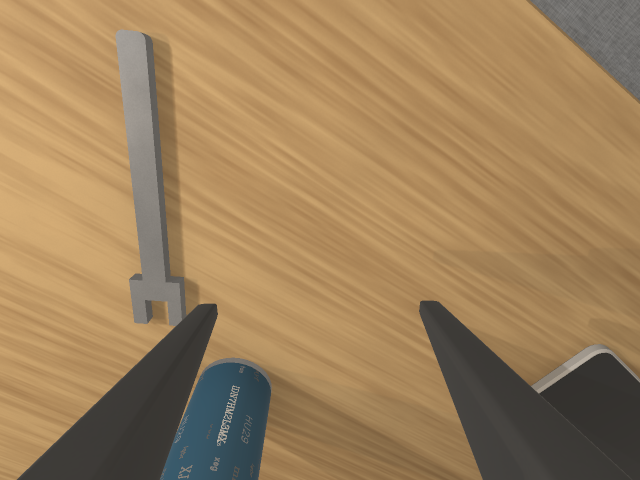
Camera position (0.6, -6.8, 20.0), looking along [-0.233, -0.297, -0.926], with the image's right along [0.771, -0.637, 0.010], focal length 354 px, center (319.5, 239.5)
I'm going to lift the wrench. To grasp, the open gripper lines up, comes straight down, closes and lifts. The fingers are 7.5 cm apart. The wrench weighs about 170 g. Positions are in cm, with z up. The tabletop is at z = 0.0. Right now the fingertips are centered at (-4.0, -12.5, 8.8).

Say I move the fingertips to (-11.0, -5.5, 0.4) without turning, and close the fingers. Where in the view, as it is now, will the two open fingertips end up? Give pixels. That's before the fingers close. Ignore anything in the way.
(82, 216) and (212, 214)

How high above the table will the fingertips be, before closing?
0.4 cm

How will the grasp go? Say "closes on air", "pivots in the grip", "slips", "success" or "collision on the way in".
success

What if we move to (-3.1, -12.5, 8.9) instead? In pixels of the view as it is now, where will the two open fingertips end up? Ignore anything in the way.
(234, 298) and (441, 295)

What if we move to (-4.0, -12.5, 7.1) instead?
(227, 286) and (408, 284)

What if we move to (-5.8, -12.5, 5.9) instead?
(206, 295) and (370, 293)

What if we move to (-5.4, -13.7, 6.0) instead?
(230, 309) and (392, 306)
